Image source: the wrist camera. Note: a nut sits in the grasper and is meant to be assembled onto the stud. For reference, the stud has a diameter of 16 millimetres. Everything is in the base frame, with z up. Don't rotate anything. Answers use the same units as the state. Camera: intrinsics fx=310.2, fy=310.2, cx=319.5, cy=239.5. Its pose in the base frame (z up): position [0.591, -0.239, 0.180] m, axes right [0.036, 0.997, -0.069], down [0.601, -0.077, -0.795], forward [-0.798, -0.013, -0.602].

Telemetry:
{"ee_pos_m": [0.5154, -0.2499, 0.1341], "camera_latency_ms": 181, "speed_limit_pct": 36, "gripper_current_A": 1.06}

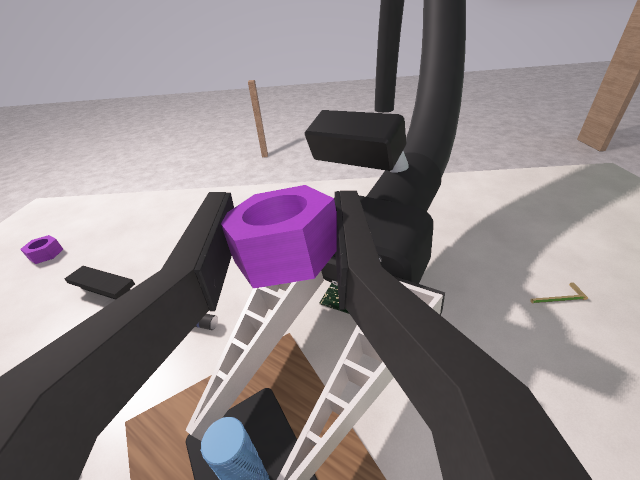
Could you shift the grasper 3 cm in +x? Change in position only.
[0.0300, 0.0000, 0.0000]
